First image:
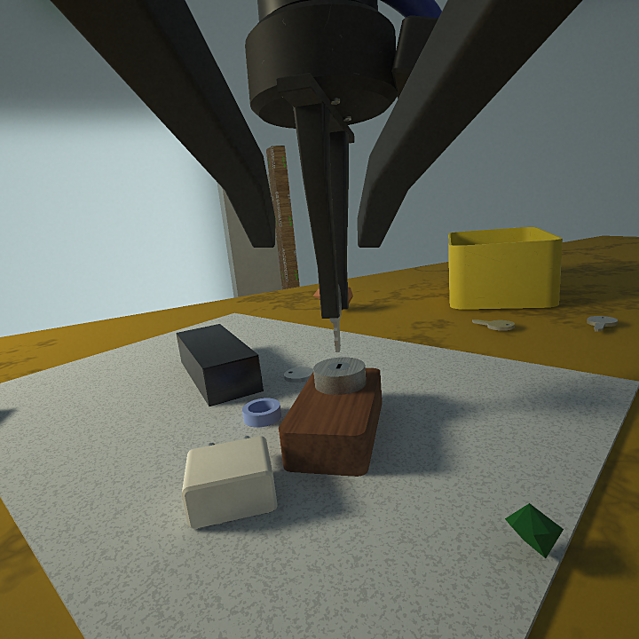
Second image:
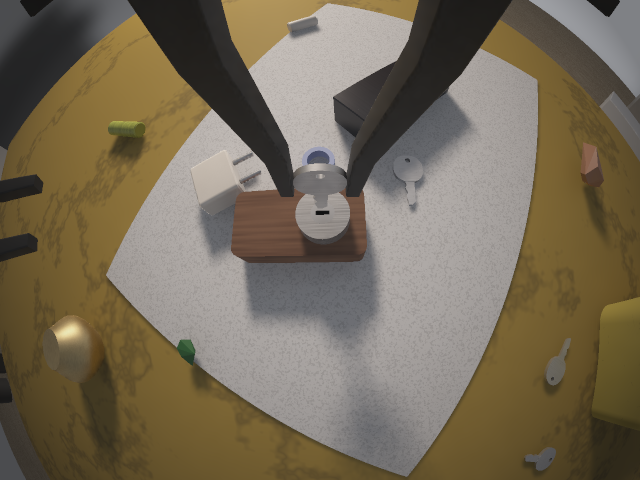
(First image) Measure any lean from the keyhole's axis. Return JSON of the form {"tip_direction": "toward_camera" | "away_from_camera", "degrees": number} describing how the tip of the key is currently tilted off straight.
{"tip_direction": "toward_camera", "degrees": 5}
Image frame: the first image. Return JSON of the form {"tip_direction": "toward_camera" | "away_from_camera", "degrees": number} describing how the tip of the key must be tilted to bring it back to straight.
{"tip_direction": "away_from_camera", "degrees": 5}
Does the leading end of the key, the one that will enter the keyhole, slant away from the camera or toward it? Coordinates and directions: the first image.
toward
